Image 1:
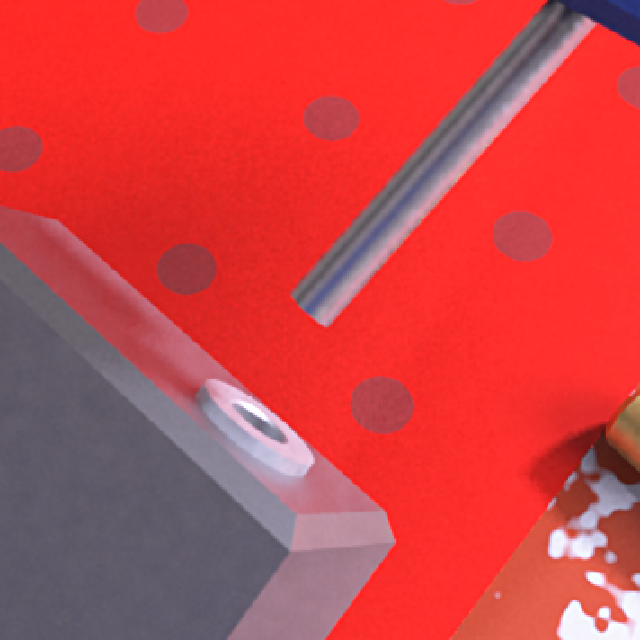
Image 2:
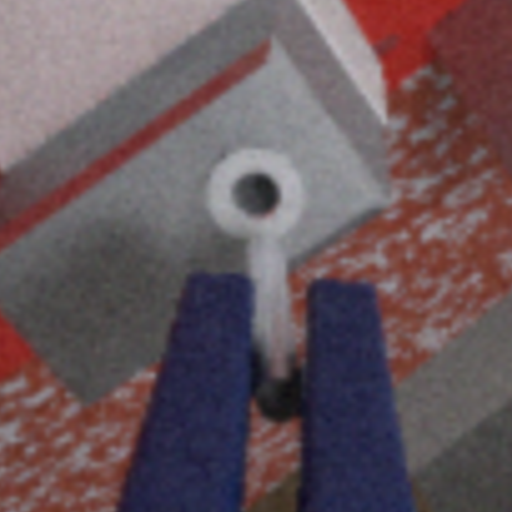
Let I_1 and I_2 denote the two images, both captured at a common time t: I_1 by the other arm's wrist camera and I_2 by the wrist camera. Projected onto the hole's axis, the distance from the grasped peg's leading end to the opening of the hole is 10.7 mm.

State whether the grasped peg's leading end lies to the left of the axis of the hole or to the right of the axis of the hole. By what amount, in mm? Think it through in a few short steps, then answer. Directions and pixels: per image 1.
Leading end at (308, 309), hole at (259, 421)
Gap along the axis ≈ 10.7 mm
Pushed straight in, it lands at (234, 412)
Its miss has a component of 25.0 px to the left
Scale that way ≈ 12.01 px/mm
Offset = 25.0 / 12.01 = 2.1 mm
Answer: left, 2.1 mm
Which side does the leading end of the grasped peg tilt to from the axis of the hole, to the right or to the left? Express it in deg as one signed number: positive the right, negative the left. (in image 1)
-6
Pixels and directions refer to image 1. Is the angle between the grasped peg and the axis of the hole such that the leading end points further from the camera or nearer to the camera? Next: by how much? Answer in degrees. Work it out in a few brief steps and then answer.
If it were straight, the grasped peg would be seen about 81° from end-on
It's seen about 80° from end-on
Its back end leans 81 - 80 = 1° nearer to the camera, so its leading end points further from the camera
Answer: further, 1 deg
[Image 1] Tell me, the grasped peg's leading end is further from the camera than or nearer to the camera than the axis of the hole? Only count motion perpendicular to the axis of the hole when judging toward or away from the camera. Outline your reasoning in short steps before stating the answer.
Image 1: leading end at (308, 309), hole at (259, 421)
Image 2: leading end at (264, 254), hole at (255, 195)
Let g be the gap along the axis, d the offset away from image 1's camera, and s the offset to the right in image 1
s ≈ -2.1 mm
In image 1 it looks 9.8 mm out along the axis: 0.97 g + 0.23 d = 9.8
In image 2 it looks 1.7 mm across the axis (right is positive): -0.89 d + 0.46 s = 1.7
Solving: g = 10.8 mm, d = -3.0 mm
Answer: nearer
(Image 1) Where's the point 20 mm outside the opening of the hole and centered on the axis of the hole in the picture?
(395, 231)
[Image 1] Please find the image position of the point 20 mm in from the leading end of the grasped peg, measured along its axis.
(468, 128)
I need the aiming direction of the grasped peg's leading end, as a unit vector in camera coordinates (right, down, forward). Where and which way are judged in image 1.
[-0.65, 0.76, 0.09]
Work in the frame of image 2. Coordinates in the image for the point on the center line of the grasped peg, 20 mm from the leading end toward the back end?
(269, 306)
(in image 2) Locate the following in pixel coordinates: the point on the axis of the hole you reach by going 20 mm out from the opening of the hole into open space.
(249, 253)
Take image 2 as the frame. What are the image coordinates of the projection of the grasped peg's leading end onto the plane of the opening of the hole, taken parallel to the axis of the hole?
(266, 223)
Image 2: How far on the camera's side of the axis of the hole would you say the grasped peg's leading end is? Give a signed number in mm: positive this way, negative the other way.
-3.2
